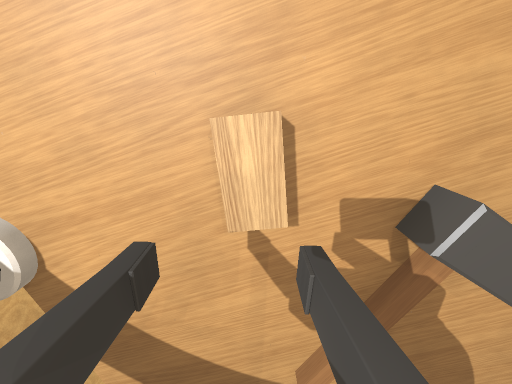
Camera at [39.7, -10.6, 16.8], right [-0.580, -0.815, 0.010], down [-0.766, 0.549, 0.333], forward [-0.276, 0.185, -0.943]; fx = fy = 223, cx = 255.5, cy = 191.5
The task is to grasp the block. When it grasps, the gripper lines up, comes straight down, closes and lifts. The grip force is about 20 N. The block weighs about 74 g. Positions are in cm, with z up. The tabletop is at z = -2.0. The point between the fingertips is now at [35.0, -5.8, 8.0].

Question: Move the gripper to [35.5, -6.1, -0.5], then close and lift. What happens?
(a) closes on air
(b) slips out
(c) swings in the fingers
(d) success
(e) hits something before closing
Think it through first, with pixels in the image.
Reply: Open fingertips: [197, 190] and [277, 192]
Their height above the table: 1.5 cm
Way in: a finger hits the block at [282, 186].
Answer: e
